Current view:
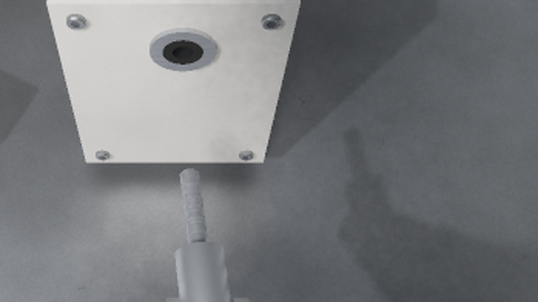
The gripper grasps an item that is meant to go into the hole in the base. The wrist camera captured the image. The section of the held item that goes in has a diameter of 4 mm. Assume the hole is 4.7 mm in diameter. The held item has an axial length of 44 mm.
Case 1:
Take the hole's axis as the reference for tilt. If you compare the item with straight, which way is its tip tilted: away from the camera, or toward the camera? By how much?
Away from the camera, 3 degrees

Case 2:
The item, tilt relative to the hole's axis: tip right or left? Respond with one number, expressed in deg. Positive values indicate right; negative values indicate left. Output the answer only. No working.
-6

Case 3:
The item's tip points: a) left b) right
a

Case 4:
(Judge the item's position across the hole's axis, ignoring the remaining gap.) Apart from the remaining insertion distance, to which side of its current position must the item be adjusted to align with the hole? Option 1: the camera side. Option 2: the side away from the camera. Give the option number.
2

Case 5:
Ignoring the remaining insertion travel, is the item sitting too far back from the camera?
No.

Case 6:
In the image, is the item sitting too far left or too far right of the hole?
Right

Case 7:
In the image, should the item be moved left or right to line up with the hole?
Left
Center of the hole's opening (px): [182, 52]
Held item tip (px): [189, 171]
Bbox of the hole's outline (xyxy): [172, 46, 193, 58]
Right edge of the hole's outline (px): [193, 52]
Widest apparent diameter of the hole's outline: 21 px
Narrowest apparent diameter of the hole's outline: 12 px
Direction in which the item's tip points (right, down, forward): [-0.10, -0.90, 0.42]
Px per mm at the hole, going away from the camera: 2.6
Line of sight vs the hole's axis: 55°
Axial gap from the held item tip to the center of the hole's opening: 32 mm
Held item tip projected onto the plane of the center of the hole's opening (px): [188, 40]
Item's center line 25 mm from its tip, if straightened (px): [189, 287]
